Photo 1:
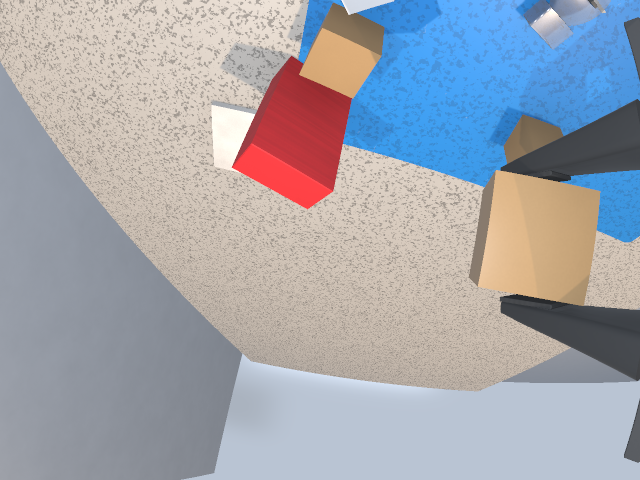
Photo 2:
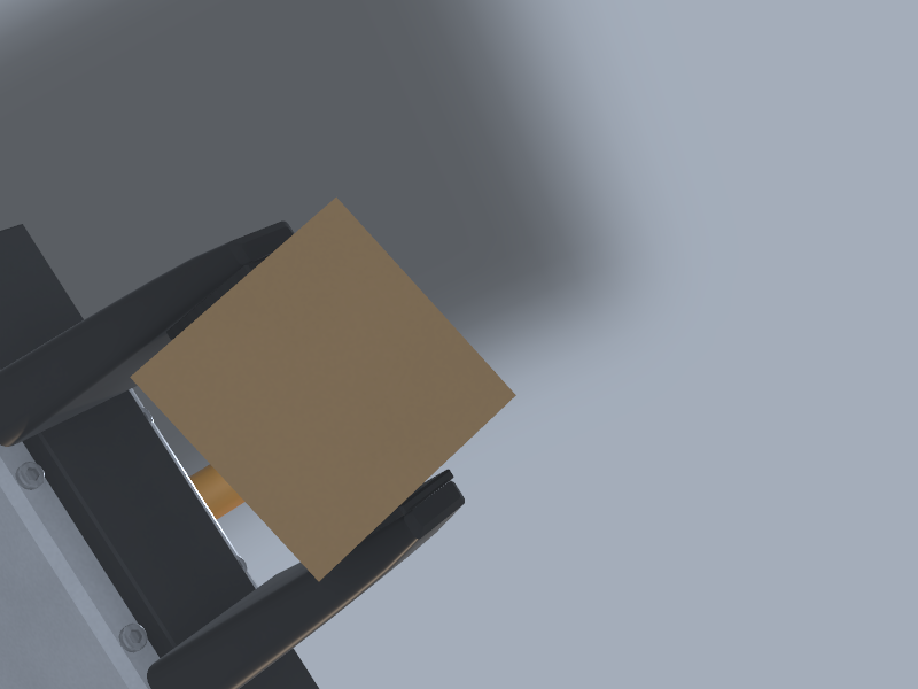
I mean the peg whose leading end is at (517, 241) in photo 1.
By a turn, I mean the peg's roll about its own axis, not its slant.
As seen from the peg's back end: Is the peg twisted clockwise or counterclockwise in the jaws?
Clockwise
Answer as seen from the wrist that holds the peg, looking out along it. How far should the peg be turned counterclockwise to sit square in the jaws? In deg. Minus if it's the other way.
10
